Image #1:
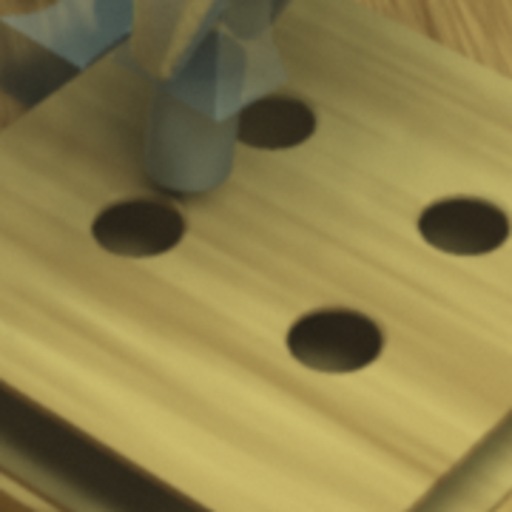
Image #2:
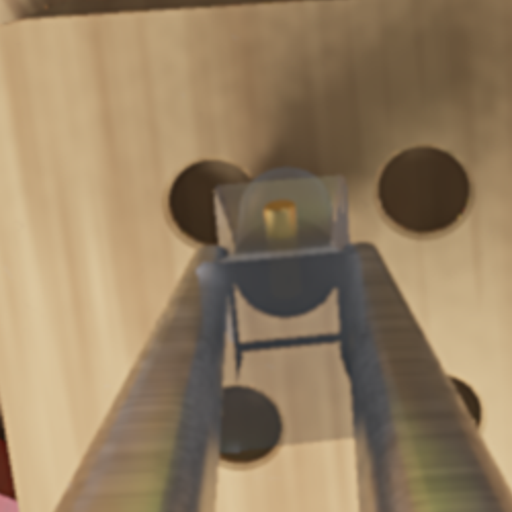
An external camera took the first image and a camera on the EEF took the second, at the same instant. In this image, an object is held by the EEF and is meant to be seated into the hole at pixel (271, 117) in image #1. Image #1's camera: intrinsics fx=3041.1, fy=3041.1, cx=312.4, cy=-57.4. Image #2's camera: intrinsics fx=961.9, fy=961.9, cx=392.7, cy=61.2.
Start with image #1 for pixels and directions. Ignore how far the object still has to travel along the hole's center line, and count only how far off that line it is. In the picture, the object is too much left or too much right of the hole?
Too much left

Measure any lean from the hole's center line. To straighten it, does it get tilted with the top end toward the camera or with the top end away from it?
Top toward

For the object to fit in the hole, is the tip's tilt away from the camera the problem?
No

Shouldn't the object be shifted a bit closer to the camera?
No

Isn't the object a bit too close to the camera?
Yes

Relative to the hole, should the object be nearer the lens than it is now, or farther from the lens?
Farther

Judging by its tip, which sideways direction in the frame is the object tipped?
Left

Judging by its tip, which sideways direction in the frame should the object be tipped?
Right
